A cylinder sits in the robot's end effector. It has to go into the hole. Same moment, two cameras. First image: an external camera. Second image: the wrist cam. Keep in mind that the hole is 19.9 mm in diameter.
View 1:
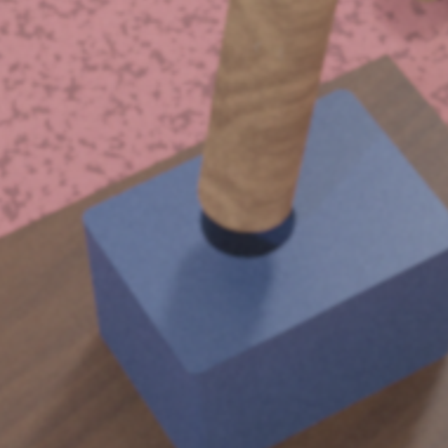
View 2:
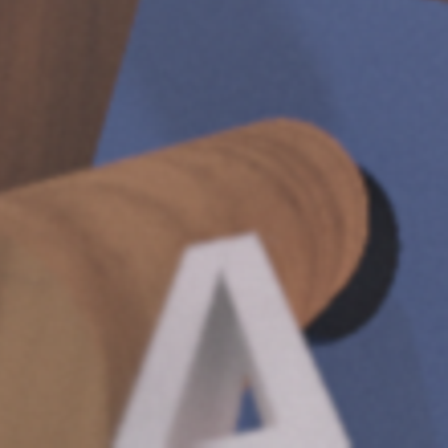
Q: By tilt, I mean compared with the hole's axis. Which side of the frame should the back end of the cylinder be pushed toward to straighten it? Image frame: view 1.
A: Left
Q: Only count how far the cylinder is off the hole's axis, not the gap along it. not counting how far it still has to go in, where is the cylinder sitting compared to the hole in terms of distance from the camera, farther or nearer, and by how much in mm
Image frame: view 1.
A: nearer, 4 mm
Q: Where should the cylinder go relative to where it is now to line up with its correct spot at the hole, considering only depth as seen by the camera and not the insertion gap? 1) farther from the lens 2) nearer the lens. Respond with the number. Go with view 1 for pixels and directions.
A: 1
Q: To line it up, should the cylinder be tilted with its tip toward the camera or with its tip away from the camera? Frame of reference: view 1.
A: Tilt it 2.3° with its tip away from the camera.
